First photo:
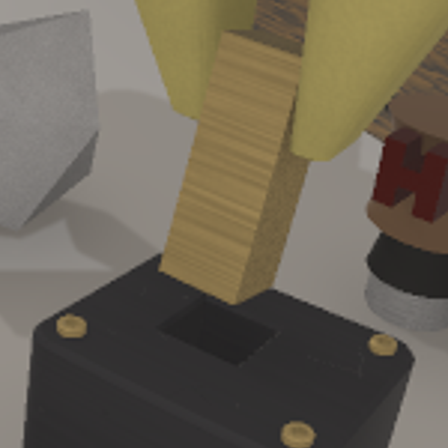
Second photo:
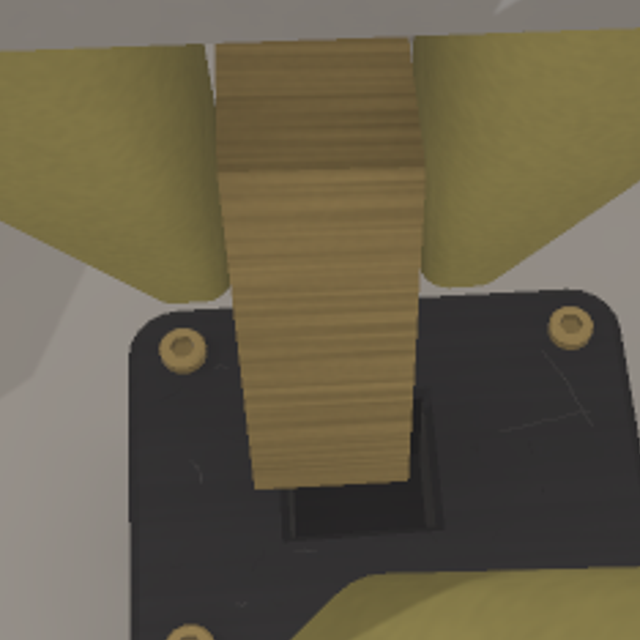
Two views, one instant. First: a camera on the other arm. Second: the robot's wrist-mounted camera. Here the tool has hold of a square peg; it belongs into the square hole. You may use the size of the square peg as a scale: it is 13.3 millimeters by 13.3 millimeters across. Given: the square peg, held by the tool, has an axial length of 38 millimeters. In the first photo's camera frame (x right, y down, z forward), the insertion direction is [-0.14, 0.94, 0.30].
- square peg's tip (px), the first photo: (216, 278)
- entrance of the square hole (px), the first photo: (221, 328)
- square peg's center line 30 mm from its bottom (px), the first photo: (269, 93)
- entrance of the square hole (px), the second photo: (358, 462)
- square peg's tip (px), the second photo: (327, 423)
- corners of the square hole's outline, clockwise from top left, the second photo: (283, 403), (423, 394), (436, 523), (290, 534)
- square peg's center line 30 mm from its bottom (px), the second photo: (319, 181)
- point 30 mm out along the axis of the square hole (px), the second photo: (353, 299)
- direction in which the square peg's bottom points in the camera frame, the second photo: [-0.08, 0.54, 0.83]
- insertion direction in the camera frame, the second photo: [-0.08, 0.40, 0.91]
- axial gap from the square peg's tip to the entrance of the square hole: 8 mm
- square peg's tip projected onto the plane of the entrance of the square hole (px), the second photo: (330, 458)
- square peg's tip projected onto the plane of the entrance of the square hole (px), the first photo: (209, 320)

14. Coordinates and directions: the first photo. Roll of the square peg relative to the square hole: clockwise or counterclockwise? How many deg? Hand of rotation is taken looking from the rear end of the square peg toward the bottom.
0°

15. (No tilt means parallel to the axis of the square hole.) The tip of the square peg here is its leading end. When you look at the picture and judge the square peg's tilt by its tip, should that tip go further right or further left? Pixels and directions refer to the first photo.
The tip should go further right.

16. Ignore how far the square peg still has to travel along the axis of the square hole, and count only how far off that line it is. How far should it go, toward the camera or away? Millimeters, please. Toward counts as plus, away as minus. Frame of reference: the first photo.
+2 mm

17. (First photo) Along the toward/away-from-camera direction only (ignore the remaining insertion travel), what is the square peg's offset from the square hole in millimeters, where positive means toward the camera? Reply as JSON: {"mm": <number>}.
{"mm": -2}

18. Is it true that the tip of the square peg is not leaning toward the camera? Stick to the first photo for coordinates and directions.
No

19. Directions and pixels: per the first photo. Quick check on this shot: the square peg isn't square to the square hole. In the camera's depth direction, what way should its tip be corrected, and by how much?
Away from the camera, 8°

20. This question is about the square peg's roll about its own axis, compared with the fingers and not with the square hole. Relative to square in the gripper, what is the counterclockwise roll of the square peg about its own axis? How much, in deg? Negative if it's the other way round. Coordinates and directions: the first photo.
0

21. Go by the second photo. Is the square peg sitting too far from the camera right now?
Yes

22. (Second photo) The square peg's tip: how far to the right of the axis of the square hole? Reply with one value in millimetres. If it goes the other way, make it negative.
-3

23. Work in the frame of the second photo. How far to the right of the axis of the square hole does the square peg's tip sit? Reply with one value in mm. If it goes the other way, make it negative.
-3

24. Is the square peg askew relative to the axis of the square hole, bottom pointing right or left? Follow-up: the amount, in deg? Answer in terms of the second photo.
left, 1°
